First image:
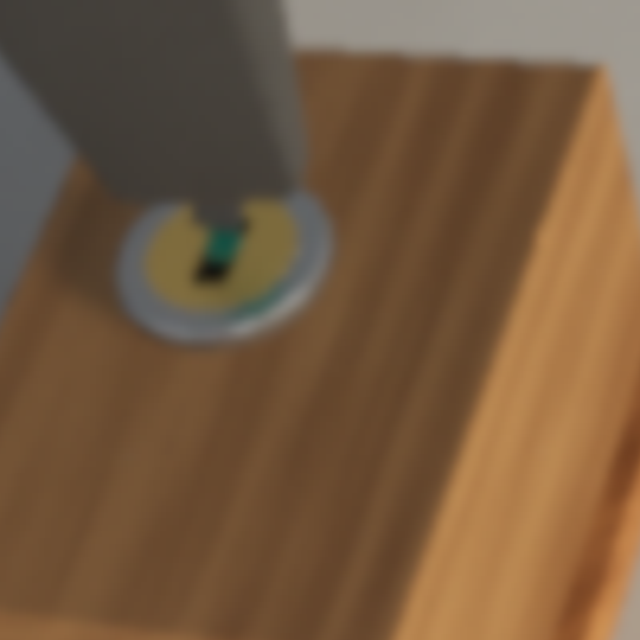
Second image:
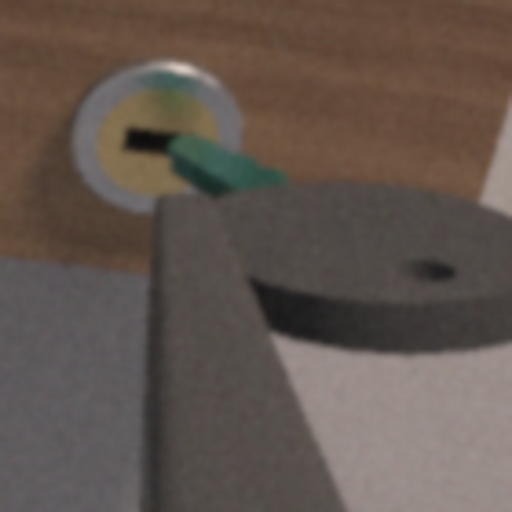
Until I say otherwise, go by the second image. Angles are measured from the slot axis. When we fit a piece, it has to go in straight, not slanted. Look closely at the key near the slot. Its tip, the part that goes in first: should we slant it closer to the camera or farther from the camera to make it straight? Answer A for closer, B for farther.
A

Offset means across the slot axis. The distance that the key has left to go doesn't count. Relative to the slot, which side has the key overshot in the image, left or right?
Right

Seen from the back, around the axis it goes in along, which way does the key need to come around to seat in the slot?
Clockwise

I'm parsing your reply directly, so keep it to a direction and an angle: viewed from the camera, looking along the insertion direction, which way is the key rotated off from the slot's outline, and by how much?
counterclockwise 8°

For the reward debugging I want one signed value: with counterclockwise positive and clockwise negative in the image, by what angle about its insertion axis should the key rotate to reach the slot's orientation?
-8°

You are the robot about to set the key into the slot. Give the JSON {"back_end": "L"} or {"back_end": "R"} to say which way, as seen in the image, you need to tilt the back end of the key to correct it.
{"back_end": "L"}

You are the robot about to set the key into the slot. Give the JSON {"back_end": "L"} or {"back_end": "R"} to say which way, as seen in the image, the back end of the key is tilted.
{"back_end": "R"}
